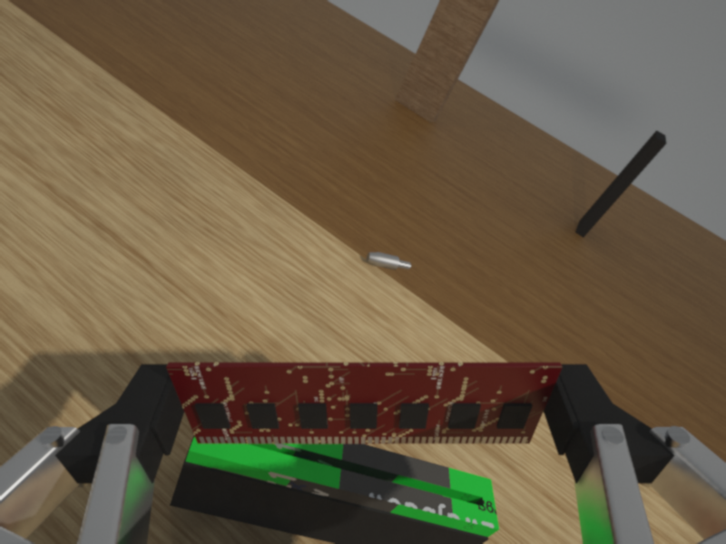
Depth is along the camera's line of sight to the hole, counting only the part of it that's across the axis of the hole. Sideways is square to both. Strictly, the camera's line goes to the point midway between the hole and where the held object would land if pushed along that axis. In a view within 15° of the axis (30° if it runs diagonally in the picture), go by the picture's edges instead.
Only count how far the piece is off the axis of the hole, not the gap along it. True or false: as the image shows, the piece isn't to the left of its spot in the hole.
False
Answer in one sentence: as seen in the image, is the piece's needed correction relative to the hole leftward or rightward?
Its needed correction is rightward.
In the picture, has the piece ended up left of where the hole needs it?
Yes
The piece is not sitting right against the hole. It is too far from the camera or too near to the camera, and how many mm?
Too near to the camera, by 10 mm.
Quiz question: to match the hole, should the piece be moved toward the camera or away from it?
Away from it
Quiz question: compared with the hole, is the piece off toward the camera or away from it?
Toward it
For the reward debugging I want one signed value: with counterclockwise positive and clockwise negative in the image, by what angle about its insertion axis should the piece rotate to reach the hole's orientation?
-4°
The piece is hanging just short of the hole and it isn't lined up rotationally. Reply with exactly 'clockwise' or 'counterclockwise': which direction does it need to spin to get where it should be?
clockwise
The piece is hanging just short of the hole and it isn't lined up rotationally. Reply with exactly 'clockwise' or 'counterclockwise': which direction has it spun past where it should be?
counterclockwise
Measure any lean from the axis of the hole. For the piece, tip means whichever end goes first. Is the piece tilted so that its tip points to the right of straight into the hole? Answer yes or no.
yes
